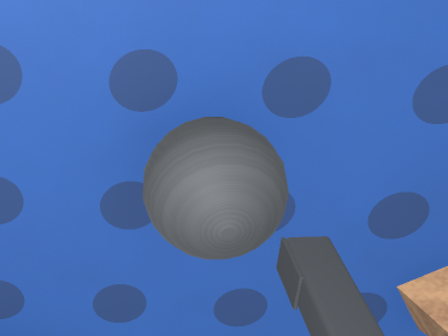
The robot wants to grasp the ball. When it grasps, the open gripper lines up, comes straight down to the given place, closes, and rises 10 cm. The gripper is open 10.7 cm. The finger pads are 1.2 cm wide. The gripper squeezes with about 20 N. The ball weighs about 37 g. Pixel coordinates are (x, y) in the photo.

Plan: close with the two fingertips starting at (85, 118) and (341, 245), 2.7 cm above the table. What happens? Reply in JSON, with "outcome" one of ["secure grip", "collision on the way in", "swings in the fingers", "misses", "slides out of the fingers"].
{"outcome": "secure grip"}
